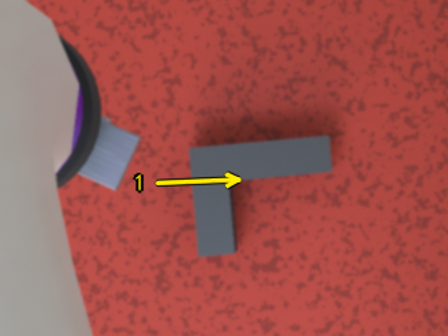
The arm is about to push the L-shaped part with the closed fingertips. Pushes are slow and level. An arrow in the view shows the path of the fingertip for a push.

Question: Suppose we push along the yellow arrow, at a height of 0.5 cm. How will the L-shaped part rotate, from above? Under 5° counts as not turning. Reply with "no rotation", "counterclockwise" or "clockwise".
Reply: no rotation
